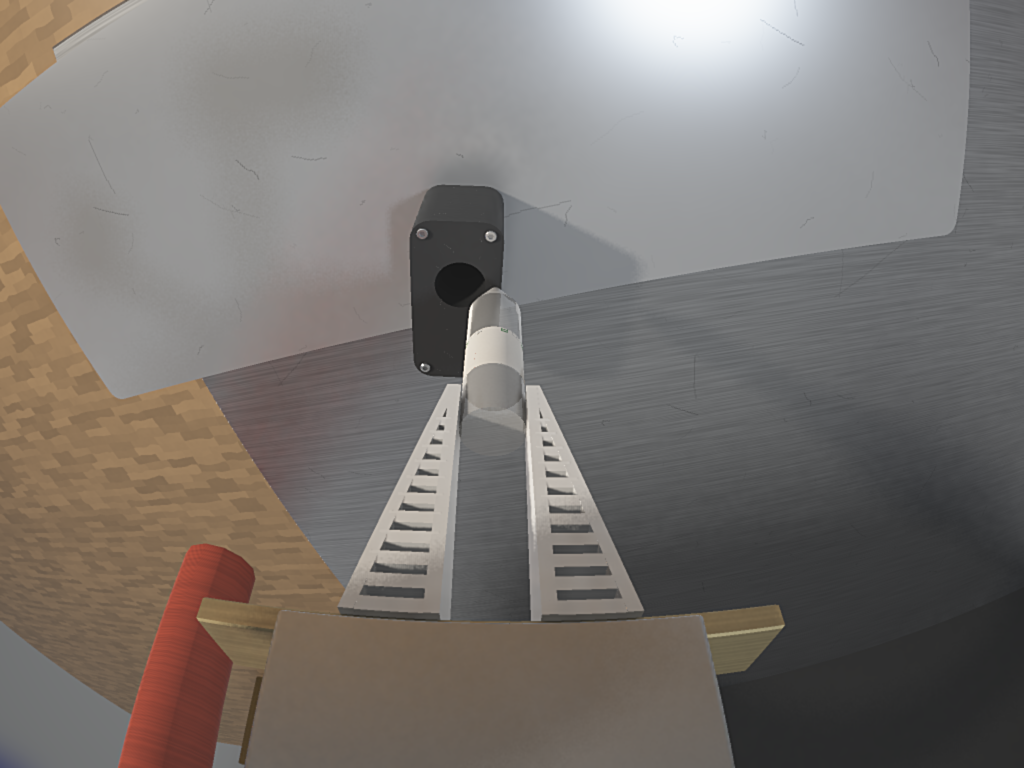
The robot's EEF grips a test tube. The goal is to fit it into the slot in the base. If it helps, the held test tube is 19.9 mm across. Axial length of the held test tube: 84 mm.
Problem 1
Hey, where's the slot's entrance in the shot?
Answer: (460,285)
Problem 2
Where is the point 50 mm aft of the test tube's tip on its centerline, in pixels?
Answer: (493,364)
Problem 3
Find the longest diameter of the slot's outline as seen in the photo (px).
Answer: 51 px
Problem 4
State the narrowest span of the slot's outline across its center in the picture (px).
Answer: 45 px
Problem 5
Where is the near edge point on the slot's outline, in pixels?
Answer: (461,262)
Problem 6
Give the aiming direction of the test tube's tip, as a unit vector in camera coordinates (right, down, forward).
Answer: [-0.02, -0.62, 0.78]
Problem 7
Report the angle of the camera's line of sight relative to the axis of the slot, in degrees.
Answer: 29 deg
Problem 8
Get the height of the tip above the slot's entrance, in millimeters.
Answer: 4.5 mm
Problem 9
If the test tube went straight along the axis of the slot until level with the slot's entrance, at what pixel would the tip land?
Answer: (495,287)
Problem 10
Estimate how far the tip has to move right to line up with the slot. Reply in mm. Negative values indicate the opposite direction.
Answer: -14.8
